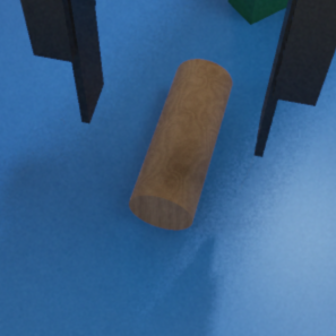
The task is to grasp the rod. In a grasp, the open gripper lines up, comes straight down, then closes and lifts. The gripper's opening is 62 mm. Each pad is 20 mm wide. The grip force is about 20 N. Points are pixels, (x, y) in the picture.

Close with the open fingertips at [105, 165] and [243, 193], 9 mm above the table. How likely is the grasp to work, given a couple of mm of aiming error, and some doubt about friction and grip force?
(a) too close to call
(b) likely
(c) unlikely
b
